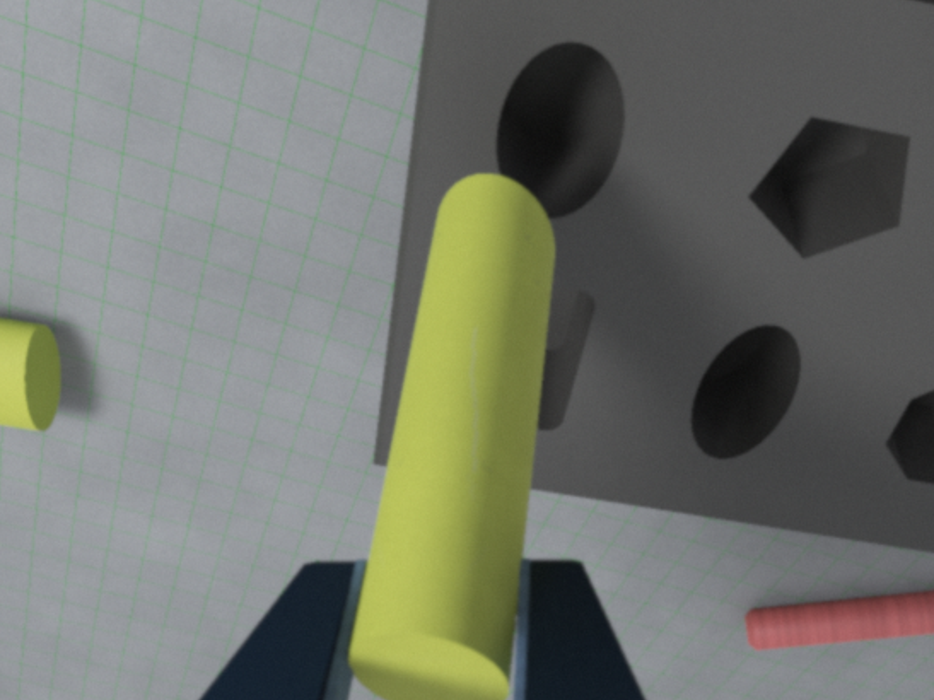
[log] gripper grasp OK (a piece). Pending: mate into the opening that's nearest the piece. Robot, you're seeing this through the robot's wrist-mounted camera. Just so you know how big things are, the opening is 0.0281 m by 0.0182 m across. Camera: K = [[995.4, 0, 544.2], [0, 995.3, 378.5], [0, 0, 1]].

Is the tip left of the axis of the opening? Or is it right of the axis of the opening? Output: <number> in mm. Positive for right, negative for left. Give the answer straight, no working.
-7.6
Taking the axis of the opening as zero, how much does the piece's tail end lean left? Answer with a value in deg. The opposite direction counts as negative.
2
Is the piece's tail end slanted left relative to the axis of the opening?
Yes
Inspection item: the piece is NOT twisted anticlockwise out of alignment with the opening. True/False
False
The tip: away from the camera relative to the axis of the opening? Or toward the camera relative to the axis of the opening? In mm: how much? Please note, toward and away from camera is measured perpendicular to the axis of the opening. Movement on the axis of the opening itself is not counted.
Away, 7.7 mm
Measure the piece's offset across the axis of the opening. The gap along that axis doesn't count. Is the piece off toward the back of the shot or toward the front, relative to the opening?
Toward the back
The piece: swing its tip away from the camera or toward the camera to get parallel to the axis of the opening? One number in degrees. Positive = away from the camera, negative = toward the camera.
16
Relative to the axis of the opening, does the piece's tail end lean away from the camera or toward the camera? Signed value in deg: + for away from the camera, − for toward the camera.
16
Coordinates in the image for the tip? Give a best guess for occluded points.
[495, 244]
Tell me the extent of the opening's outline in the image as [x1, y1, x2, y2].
[496, 41, 624, 218]
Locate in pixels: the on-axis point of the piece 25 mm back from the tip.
[472, 397]
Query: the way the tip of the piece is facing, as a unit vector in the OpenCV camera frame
[0.08, -0.82, 0.57]
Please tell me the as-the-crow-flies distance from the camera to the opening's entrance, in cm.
14.9 cm
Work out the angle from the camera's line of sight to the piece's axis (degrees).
48 deg
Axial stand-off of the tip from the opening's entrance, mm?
18.4 mm
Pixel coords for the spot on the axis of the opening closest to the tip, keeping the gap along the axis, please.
[556, 199]
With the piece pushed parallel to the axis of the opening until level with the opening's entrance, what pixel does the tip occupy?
[504, 178]
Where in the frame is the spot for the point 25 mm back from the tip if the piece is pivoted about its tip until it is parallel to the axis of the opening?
[481, 360]
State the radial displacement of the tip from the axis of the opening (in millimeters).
10.8 mm
